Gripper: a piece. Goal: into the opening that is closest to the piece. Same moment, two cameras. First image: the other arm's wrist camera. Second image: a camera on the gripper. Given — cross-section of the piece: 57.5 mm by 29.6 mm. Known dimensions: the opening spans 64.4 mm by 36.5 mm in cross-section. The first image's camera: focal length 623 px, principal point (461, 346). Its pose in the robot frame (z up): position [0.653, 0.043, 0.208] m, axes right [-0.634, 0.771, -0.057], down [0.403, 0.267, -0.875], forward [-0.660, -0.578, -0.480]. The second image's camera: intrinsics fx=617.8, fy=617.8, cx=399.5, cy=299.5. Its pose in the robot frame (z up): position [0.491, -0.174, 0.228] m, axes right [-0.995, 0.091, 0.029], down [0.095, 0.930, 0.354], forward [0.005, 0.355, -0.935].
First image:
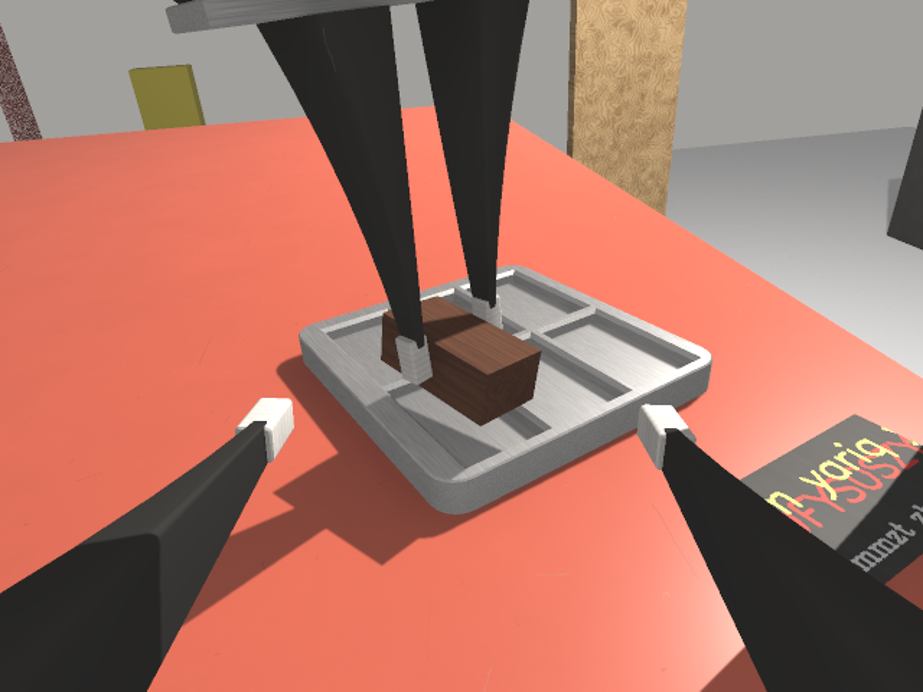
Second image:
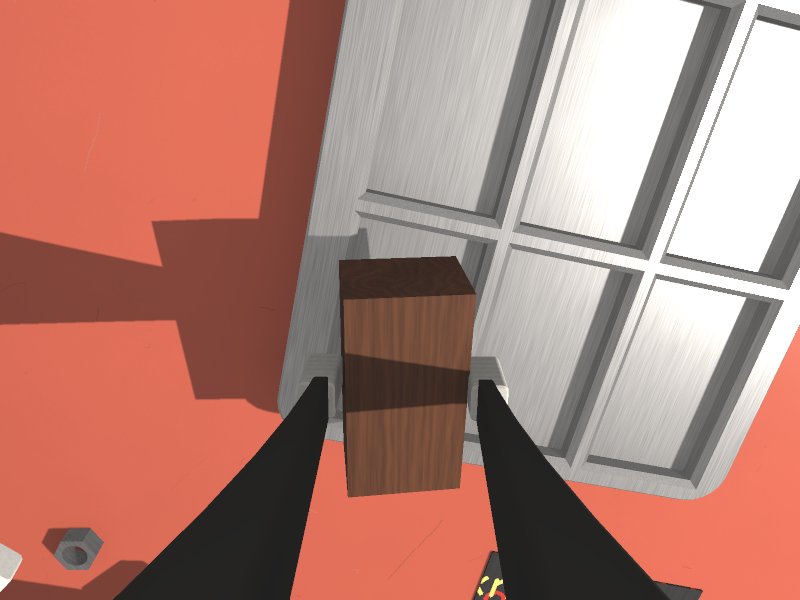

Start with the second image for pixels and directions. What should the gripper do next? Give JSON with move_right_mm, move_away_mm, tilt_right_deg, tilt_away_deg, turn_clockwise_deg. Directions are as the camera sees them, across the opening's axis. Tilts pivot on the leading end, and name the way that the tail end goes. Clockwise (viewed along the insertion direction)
{"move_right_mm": 1.6, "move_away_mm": 0.8, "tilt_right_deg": -6, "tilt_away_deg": -7, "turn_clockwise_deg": 12}
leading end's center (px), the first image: (454, 379)
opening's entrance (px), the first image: (460, 406)
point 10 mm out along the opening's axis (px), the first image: (459, 386)
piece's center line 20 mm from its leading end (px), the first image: (459, 335)
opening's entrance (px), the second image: (400, 336)
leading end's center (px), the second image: (395, 355)
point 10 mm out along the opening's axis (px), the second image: (401, 351)
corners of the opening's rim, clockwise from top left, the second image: (360, 218), (489, 245), (435, 439), (320, 419)
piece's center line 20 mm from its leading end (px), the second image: (406, 398)
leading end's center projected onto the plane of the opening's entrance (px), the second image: (394, 334)
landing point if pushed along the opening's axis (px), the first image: (456, 407)
